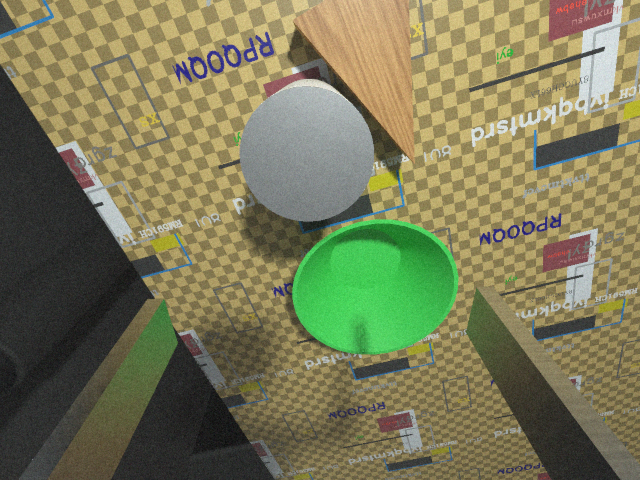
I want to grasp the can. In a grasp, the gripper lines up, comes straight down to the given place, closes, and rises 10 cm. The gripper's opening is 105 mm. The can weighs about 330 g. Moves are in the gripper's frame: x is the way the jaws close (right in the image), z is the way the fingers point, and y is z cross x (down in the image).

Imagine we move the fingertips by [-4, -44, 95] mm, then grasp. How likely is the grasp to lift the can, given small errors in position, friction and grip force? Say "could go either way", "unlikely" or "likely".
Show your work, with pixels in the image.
Open fingertips: [212, 140] and [403, 133]
Their height above the table: 97 mm
Way in: clear.
The fingers overlap it by 25 mm from their tips.
Width at the pads: 65 mm
Once gripped, the pads press on it head-on.
Weight: about 330 g
Center of mass: [308, 137], 6 mm horizontally from the middle of where it's gripped
The pads can hold that.
Answer: likely
